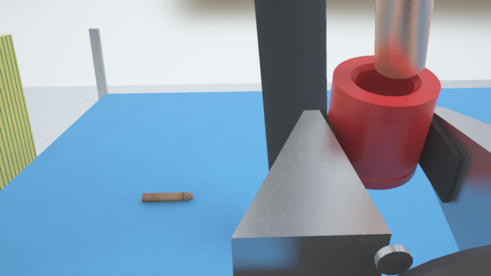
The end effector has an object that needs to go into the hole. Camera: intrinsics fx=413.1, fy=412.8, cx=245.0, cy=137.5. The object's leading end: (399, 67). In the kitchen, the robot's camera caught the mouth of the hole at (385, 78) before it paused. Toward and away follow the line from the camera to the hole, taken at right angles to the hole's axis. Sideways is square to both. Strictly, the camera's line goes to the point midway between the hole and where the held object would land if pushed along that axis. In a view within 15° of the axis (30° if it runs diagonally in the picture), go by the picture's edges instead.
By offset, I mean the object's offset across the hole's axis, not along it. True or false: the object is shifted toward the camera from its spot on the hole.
False

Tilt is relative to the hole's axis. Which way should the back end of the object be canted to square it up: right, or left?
It should be canted right.

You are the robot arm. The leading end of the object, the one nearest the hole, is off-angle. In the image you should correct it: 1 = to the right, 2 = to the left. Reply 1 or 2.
2

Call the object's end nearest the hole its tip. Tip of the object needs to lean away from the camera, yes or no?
No

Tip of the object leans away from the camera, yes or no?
Yes

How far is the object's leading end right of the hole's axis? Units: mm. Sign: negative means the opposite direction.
2.7

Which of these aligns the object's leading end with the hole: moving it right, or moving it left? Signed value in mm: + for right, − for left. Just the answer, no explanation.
-2.7

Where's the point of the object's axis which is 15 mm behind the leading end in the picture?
(402, 16)

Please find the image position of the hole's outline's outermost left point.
(356, 73)

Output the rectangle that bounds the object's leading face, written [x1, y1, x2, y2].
[379, 55, 419, 79]

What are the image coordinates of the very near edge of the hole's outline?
(382, 92)

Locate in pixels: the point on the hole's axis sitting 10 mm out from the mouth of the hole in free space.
(393, 42)

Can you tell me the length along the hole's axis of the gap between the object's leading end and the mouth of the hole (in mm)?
1.3 mm

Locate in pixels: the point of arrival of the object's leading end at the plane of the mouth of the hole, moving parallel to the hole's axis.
(398, 71)

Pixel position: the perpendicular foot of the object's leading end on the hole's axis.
(386, 74)
